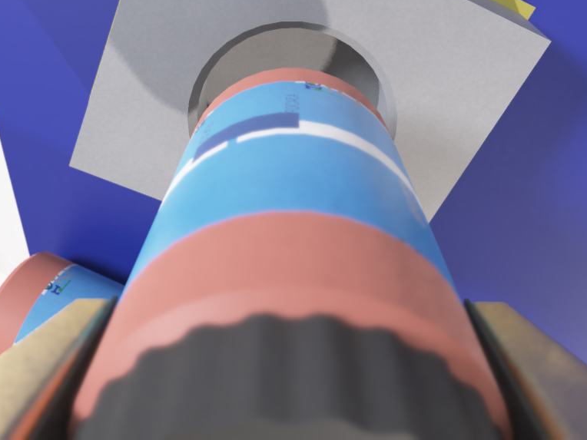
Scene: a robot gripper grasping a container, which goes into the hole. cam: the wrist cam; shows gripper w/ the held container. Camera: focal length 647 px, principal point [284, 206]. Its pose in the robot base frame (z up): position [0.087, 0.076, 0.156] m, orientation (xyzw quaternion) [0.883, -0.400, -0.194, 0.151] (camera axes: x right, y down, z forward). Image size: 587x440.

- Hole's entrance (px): [292, 126]
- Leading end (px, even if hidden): [291, 167]
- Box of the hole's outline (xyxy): [196, 30, 387, 207]
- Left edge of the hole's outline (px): [196, 125]
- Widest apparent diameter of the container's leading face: 185 px
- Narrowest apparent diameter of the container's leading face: 172 px
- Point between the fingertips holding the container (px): [290, 322]
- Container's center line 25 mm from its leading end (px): [291, 220]
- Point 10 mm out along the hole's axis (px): [292, 144]
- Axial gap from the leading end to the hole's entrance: 1.76 cm
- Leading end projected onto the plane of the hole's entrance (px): [291, 132]
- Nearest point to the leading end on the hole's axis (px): [291, 160]
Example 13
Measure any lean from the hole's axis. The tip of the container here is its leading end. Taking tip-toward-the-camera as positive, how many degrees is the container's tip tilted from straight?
-6.1 degrees
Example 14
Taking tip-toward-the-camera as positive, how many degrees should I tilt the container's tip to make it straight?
6.1 degrees
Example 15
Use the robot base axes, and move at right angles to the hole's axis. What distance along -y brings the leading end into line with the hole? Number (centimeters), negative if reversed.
-0.09
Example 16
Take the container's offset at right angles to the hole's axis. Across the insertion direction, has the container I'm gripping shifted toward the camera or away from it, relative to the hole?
It has shifted away from the camera.
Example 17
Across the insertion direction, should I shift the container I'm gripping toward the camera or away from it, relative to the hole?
I should shift it toward the camera.
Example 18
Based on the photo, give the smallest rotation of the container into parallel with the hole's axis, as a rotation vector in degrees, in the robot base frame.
[4, -5, -1]
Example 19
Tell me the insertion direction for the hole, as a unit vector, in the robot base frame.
[-0.05, 0.22, -0.97]
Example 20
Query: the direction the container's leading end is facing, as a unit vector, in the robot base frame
[-0.14, 0.16, -0.98]
